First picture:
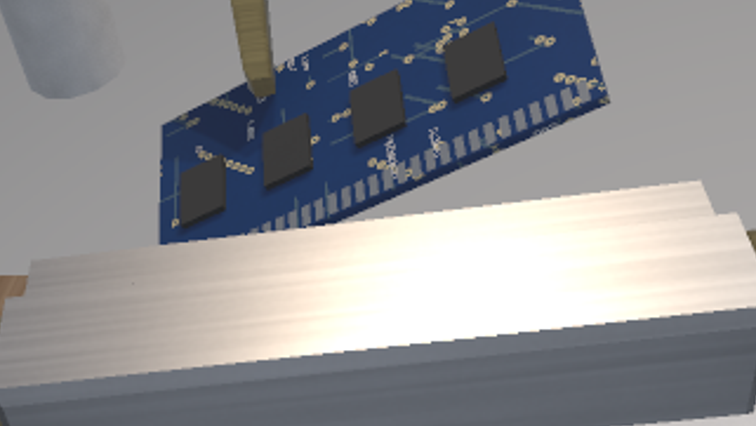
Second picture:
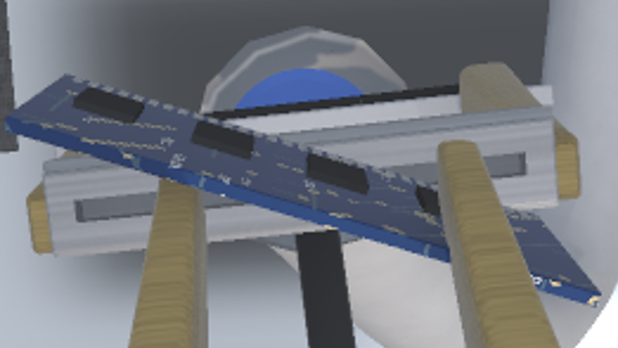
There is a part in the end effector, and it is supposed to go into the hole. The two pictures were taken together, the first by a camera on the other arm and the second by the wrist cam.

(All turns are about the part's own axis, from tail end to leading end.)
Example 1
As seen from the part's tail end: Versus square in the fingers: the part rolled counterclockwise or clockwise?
Clockwise
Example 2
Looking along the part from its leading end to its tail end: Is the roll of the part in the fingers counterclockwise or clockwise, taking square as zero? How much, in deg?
23.2° counterclockwise
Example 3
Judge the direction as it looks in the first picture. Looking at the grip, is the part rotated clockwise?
No
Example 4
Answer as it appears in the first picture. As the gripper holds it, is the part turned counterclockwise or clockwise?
Counterclockwise
